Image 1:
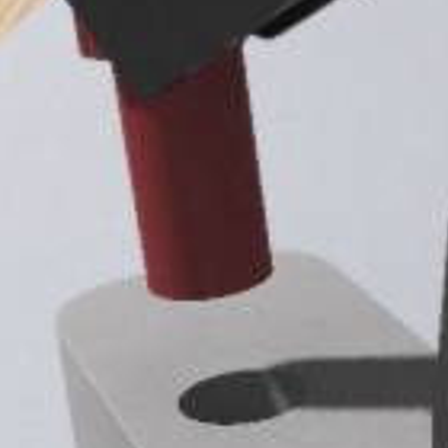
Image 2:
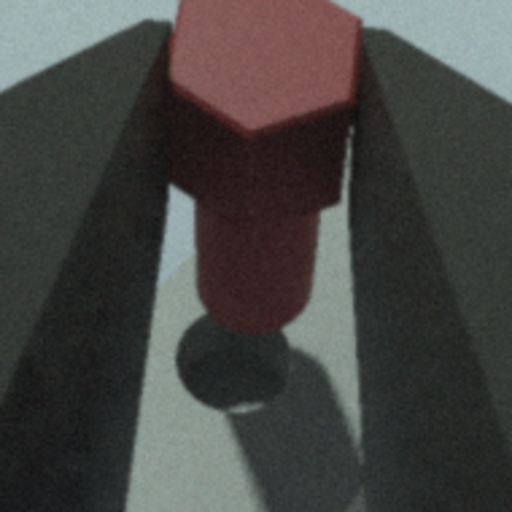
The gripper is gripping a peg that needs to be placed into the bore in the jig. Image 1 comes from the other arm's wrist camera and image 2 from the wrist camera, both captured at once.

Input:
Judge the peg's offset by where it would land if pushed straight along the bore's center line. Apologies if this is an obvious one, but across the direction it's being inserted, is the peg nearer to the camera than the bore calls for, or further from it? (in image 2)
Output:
further

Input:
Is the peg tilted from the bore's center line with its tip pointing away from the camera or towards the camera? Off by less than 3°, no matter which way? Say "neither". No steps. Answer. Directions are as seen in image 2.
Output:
neither

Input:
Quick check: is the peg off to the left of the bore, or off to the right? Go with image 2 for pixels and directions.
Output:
It's off to the right.
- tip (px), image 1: [210, 277]
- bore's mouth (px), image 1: [243, 396]
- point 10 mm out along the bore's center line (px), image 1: [230, 302]
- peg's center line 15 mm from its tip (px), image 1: [188, 130]
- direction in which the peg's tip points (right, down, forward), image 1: [0.16, 0.91, 0.38]
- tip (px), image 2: [254, 281]
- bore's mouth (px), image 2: [234, 359]
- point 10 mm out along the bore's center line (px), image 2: [235, 317]
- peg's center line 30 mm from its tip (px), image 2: [261, 116]
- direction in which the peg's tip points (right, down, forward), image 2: [0.00, 0.56, 0.83]
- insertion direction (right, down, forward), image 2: [-0.01, 0.55, 0.83]
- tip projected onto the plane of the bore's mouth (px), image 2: [251, 331]
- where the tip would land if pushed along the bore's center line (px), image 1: [224, 383]
